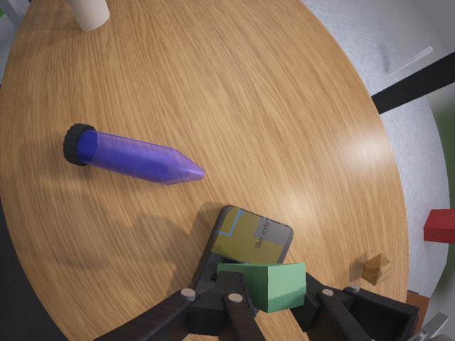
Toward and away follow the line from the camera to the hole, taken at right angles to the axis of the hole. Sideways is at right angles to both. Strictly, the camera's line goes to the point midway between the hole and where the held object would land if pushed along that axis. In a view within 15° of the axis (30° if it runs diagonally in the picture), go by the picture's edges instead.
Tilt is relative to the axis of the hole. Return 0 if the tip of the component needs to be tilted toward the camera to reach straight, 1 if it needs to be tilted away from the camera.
0
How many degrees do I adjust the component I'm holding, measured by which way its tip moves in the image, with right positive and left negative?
16°
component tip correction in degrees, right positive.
16
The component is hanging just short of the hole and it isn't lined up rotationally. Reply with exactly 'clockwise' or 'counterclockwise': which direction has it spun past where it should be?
counterclockwise
